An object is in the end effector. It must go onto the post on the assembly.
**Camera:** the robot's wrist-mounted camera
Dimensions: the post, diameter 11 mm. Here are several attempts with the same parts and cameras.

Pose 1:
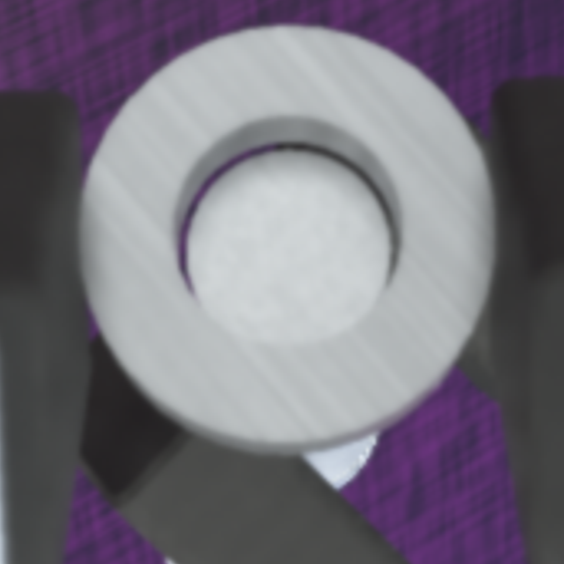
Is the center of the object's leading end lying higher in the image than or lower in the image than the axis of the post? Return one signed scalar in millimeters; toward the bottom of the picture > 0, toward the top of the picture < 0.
0.0
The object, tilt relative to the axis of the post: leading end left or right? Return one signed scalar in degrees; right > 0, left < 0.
0
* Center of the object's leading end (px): (288, 250)
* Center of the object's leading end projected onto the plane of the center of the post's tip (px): (288, 250)
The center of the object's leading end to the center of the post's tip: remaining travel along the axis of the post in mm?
Unclear from nearly end-on: roughly 0 to 10 mm. A look from the side would settle it.

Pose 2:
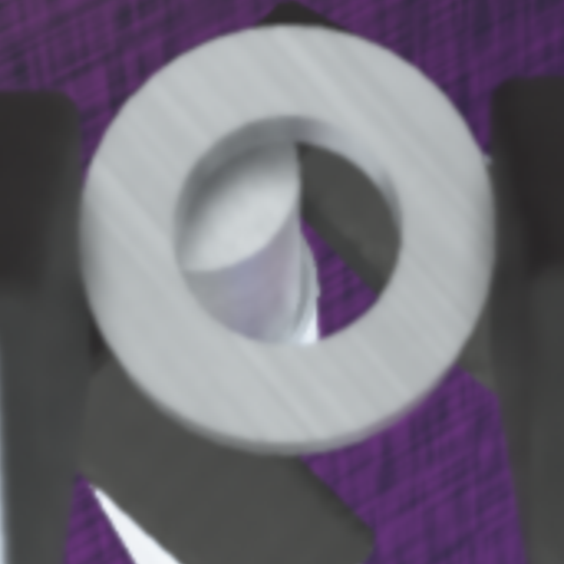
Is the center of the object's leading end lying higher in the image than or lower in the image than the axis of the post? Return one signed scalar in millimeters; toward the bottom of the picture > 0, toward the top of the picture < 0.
4.7
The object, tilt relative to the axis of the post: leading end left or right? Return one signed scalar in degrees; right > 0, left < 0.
0
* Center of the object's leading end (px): (288, 250)
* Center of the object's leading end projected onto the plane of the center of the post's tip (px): (289, 256)
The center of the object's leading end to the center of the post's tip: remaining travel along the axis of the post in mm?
Unclear from nearly end-on: roughly 0 to 12 mm. A look from the side would settle it.

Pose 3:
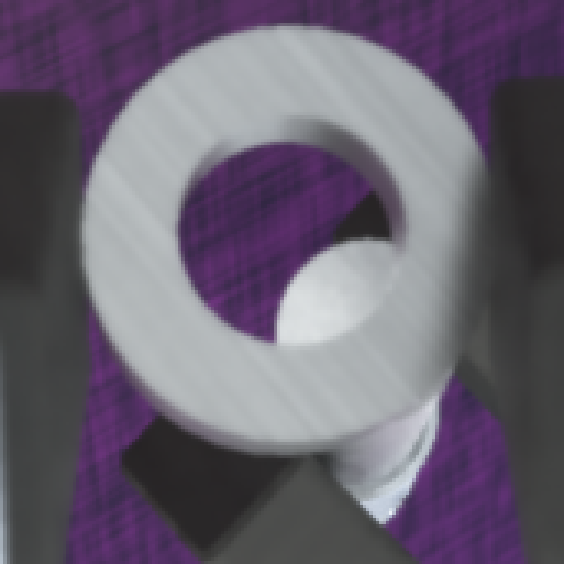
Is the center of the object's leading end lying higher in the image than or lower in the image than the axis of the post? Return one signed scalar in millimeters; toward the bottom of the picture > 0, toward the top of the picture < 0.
-2.0
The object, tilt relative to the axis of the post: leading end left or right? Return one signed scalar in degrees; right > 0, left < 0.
-3
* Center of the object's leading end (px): (284, 250)
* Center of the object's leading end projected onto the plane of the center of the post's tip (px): (282, 297)
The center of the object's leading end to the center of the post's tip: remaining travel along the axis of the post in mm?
Unclear from nearly end-on: roughly 10 to 27 mm. A look from the side would settle it.

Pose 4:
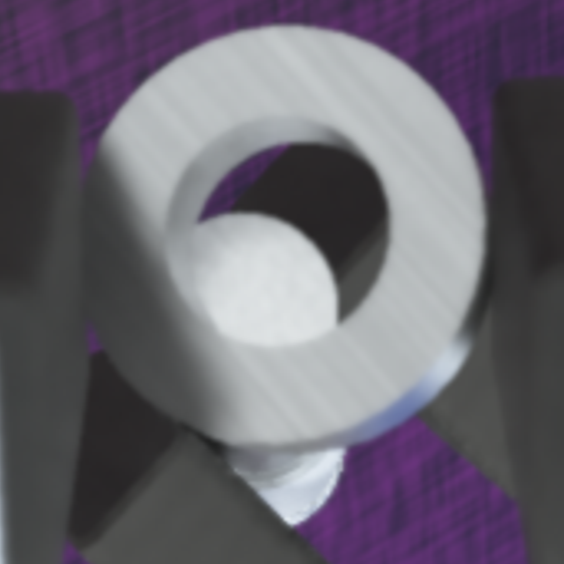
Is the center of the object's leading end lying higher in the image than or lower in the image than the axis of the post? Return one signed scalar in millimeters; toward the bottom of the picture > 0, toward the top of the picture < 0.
-1.8
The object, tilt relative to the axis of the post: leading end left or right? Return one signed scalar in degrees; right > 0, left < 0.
10
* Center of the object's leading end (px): (299, 249)
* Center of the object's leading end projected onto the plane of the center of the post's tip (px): (300, 277)
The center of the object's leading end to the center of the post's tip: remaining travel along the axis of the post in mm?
Unclear from nearly end-on: roughly 3 to 20 mm. A look from the side would settle it.

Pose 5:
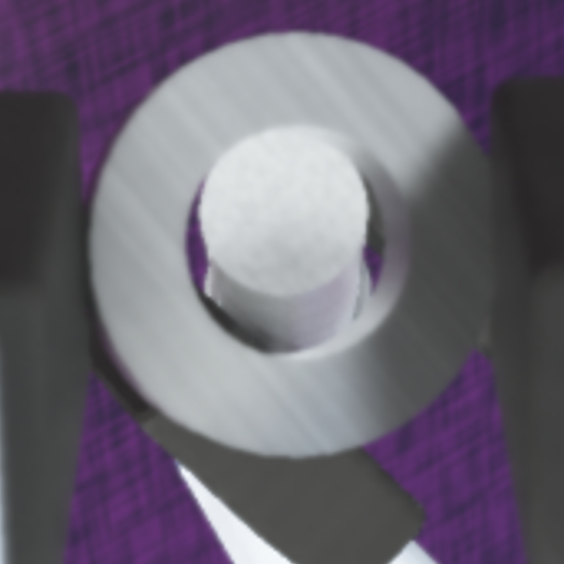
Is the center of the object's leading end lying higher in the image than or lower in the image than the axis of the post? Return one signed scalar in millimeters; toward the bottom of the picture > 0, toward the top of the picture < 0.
6.7
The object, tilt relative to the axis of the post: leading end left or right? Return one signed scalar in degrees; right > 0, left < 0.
-11
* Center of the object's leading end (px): (277, 242)
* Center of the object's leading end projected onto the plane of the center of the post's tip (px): (282, 313)
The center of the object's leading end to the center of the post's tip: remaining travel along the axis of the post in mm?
Unclear from nearly end-on: roughly 23 to 41 mm. A look from the side would settle it.
